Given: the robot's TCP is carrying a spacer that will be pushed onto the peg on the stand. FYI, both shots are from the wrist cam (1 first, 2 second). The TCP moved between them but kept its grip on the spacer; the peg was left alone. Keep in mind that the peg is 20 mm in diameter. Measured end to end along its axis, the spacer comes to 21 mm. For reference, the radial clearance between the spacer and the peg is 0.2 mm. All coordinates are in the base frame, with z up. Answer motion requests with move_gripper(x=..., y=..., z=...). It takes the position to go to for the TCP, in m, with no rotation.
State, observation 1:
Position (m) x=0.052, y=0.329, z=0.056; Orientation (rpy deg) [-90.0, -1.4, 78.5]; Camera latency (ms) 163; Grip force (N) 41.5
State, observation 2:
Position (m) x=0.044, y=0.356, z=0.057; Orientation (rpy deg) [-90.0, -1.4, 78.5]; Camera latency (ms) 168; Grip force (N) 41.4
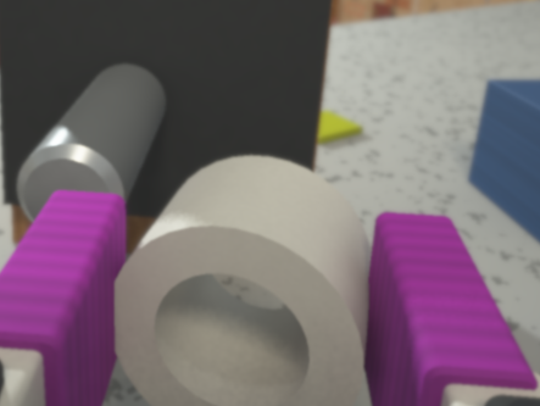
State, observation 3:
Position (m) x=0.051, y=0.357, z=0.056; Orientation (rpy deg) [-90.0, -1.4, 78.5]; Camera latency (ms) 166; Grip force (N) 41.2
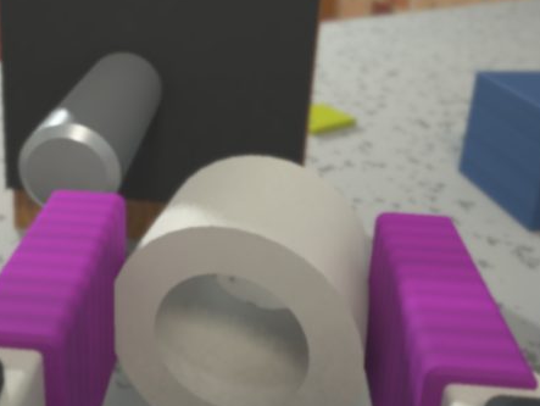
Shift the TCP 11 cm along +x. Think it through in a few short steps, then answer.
Now at x=0.051, y=0.357, z=0.056
Move by x=0.110, y=0.000, z=0.000
x: 0.051 + 0.110 = 0.161
y: 0.357 + 0.000 = 0.357
z: 0.056 + 0.000 = 0.056
Final answer: move_gripper(x=0.161, y=0.357, z=0.056)

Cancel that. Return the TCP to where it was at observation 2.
move_gripper(x=0.044, y=0.356, z=0.057)
